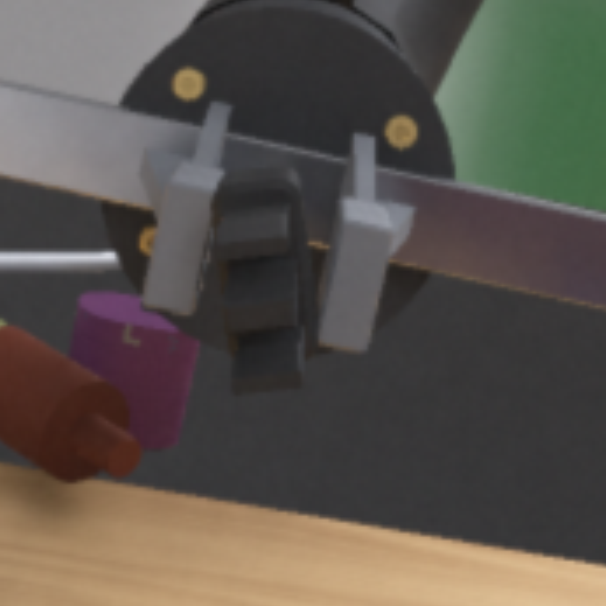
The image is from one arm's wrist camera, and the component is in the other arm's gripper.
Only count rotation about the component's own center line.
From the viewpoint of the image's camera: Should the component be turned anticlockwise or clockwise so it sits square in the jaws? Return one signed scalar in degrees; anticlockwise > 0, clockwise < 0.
-19
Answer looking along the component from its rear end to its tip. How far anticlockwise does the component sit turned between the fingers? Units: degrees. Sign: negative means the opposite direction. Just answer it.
-19
